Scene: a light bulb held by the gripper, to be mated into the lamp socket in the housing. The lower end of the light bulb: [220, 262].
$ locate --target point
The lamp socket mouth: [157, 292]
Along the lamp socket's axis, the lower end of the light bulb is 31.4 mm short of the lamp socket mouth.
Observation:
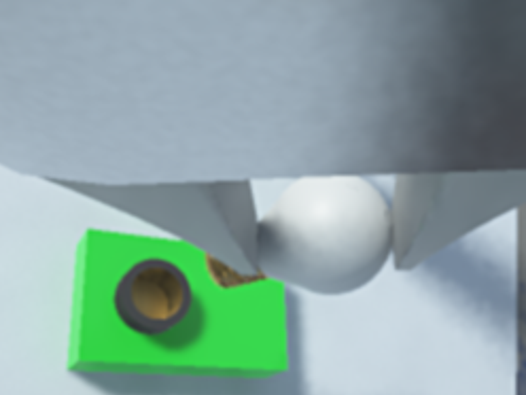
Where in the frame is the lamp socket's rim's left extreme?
[131, 289]

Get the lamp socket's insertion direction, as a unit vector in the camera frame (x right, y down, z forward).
[-0.45, 0.34, 0.83]

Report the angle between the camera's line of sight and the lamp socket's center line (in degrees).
23 degrees

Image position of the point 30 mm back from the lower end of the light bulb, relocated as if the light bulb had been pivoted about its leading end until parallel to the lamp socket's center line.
[284, 211]

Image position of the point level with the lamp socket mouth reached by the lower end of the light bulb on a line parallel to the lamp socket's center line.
[173, 299]

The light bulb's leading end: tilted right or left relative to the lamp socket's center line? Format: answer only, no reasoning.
left

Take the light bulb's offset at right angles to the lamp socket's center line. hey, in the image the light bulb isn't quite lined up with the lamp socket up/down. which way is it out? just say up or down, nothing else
down

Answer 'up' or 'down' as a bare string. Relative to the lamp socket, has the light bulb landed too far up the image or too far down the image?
down
